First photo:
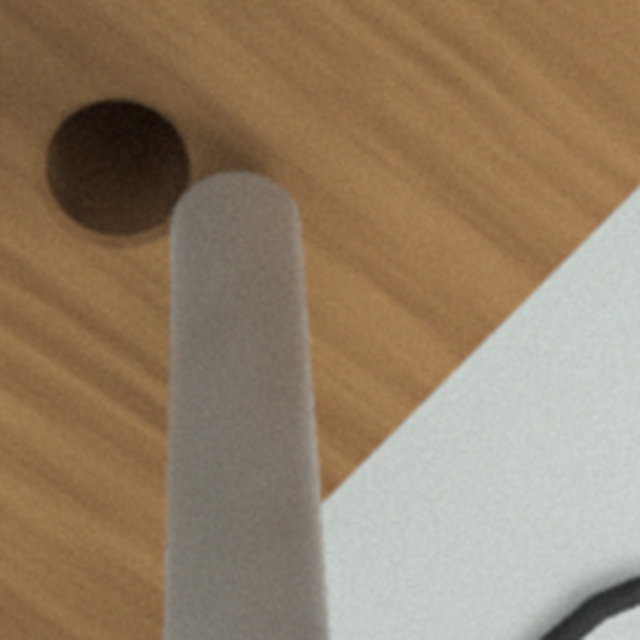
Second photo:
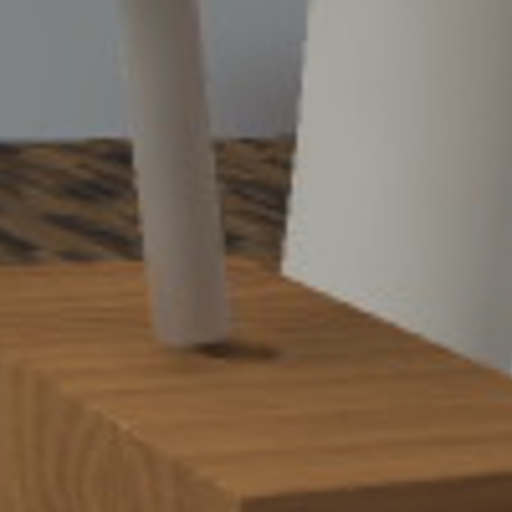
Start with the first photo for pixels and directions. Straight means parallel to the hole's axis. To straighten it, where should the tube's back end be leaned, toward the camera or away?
It should be leaned toward the camera.
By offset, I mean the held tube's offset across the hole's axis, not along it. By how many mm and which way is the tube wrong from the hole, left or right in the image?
10.7 mm right
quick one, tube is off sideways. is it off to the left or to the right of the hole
to the right
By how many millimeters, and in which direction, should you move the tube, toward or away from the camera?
2.7 mm toward the camera
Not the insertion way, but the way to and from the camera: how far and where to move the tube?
2.7 mm closer to the camera
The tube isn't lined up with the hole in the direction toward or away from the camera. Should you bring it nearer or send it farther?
Nearer
